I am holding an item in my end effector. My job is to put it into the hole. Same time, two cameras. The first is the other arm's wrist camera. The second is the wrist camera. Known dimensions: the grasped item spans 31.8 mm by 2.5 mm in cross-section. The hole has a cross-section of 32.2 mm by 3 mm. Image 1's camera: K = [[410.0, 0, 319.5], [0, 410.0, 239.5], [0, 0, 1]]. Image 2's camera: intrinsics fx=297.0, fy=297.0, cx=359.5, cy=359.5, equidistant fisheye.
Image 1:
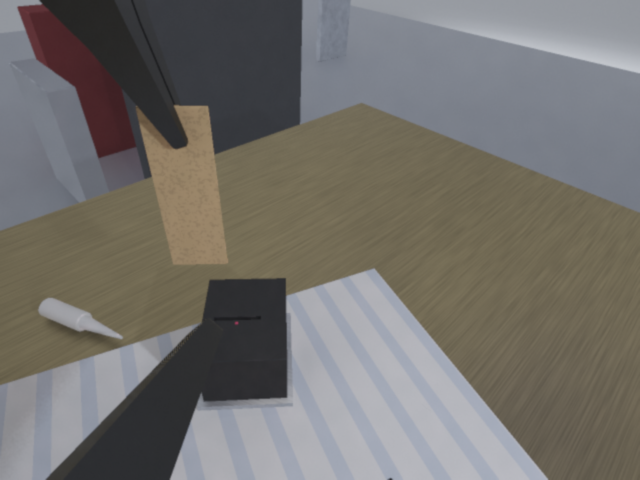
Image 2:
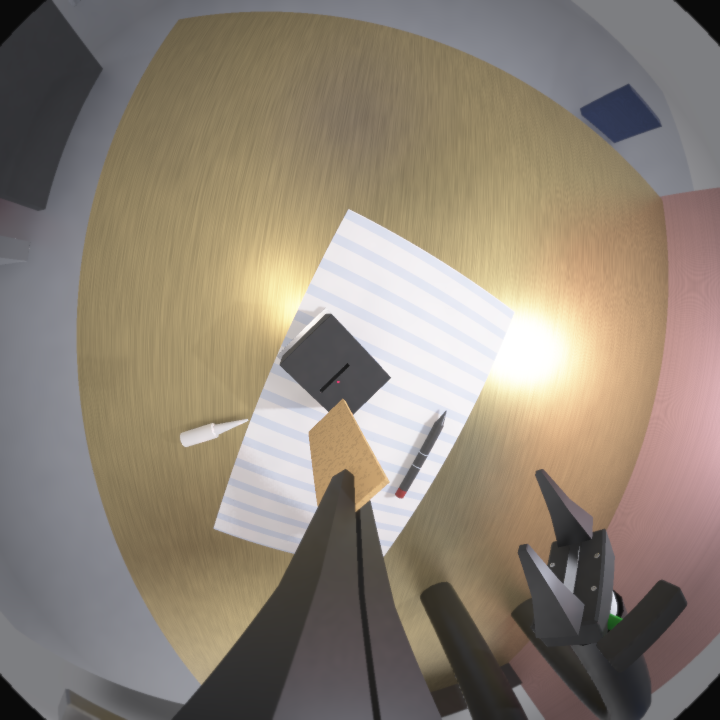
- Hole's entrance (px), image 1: (237, 318)
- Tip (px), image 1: (200, 262)
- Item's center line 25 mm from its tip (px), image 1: (194, 230)
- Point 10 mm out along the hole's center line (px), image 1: (236, 308)
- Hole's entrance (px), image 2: (334, 378)
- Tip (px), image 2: (326, 416)
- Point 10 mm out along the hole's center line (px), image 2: (336, 380)
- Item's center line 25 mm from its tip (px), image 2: (330, 431)
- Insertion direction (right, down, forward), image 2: [-0.20, -0.16, 0.97]
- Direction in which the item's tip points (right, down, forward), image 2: [-0.20, -0.16, 0.97]
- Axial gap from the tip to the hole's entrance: 53.8 mm
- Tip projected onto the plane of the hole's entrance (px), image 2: (320, 393)
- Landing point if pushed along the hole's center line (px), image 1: (211, 320)

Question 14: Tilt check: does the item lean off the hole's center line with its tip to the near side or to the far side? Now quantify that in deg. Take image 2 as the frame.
0 degrees

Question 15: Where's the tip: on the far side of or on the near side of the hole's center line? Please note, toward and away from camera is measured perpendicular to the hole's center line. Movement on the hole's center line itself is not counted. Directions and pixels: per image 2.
Far side

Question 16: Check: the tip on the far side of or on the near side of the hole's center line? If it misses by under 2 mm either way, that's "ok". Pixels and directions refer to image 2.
Far side
